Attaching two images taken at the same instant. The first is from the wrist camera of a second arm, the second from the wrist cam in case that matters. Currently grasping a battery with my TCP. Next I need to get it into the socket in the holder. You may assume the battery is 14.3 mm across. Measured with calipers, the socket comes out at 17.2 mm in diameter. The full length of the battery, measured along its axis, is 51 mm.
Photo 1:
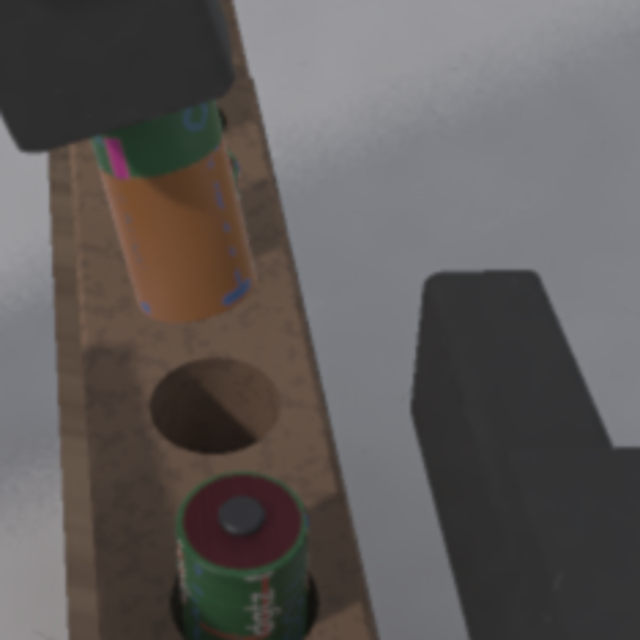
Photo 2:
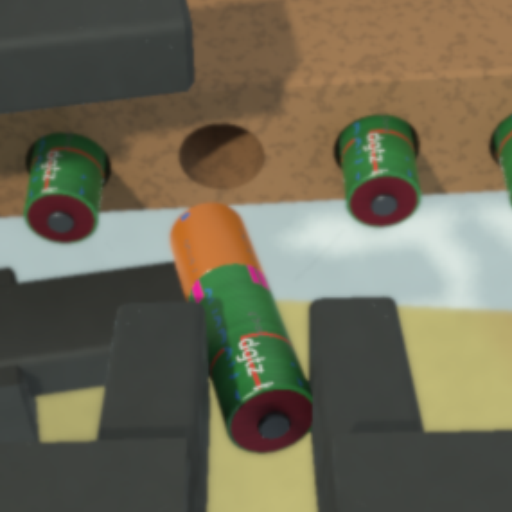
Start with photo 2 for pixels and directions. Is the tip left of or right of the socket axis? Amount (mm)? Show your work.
Tip at (207, 234), socket at (221, 157)
Gap along the axis ≈ 23.0 mm
Pushed straight in, it lands at (208, 151)
Its miss has a component of 13.2 px left
Scale that way ≈ 5.03 px/mm
Offset = 13.2 / 5.03 = 2.6 mm
Answer: Left, 2.6 mm

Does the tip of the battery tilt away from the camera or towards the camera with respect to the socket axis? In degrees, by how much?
Away, 10 degrees

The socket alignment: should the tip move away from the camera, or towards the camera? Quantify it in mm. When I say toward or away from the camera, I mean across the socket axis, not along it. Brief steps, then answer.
Photo 2: tip at (207, 234), socket at (221, 157)
Photo 1: tip at (197, 291), socket at (215, 404)
Let g be the gap along the axis, d the offset away from photo 2's camera, and s the offset to the right in photo 2
s ≈ -2.6 mm
In photo 2 it looks 14.0 mm out along the axis: 0.65 g + 0.76 d + 0.01 s = 14.0
In photo 1 it looks -1.4 mm across the axis (right is positive): 1.0 d + 0.02 s = -1.4
Solving: g = 23.2 mm, d = -1.3 mm
Answer: Away, 1.3 mm

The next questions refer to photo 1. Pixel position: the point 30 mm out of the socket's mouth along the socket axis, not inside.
(206, 231)

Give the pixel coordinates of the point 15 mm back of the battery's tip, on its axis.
(168, 180)

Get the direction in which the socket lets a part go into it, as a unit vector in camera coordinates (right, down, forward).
[0.07, 0.70, 0.71]

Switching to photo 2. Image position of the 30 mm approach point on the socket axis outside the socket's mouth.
(221, 267)

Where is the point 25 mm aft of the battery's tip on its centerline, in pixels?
(236, 318)

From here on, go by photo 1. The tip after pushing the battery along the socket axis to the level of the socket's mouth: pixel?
(204, 420)
